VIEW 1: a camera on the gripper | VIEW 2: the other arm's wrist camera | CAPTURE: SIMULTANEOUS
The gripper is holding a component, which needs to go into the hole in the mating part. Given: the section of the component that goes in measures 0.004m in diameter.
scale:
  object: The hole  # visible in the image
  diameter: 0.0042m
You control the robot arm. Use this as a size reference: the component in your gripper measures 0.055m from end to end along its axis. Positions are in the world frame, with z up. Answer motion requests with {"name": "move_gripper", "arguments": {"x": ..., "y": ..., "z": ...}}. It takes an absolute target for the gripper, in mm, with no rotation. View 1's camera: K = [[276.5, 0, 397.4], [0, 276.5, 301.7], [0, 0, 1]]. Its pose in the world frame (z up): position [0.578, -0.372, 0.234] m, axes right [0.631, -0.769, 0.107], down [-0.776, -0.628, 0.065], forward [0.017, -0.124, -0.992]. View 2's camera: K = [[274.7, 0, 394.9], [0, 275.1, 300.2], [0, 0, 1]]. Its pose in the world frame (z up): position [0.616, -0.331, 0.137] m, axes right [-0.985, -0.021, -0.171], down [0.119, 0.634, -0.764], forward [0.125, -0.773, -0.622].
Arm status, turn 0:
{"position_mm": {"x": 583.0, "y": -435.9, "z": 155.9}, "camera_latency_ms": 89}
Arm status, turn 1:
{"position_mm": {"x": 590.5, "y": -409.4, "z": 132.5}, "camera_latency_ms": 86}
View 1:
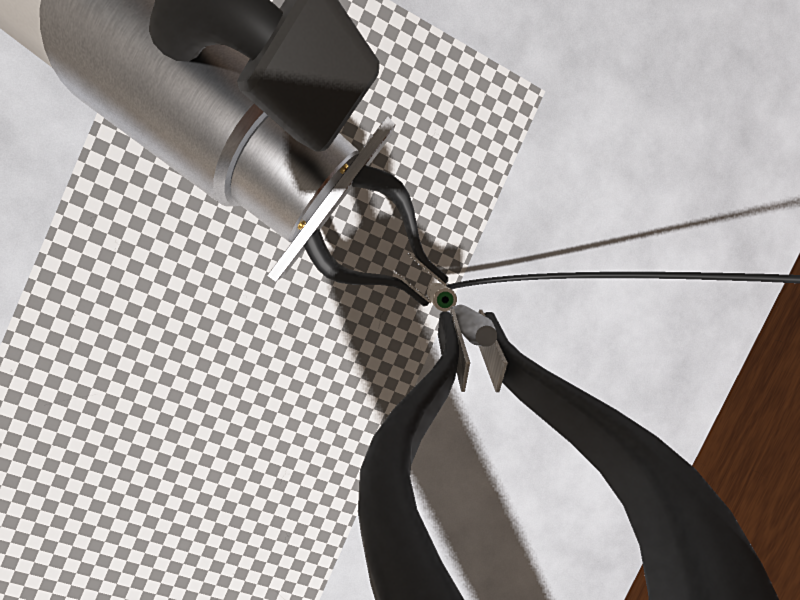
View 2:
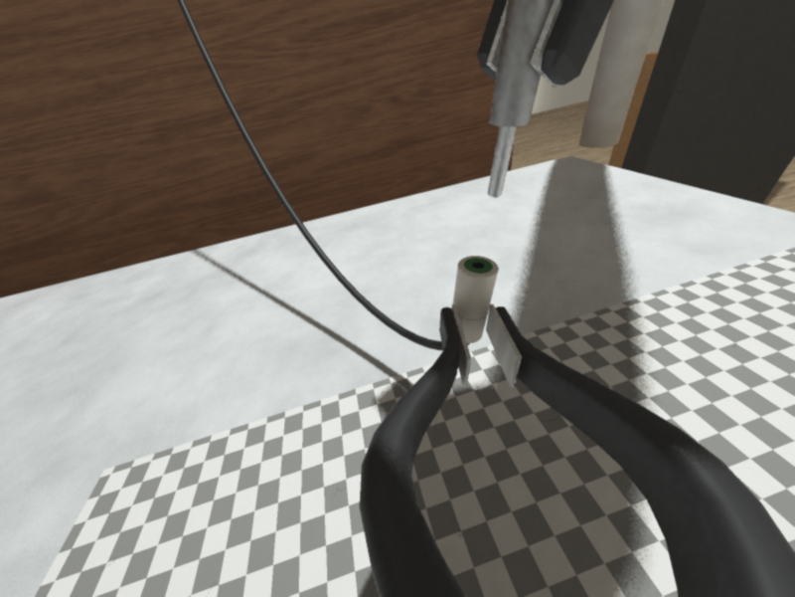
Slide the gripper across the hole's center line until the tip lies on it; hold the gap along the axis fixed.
{"name": "move_gripper", "arguments": {"x": 591.6, "y": -408.6, "z": 132.6}}
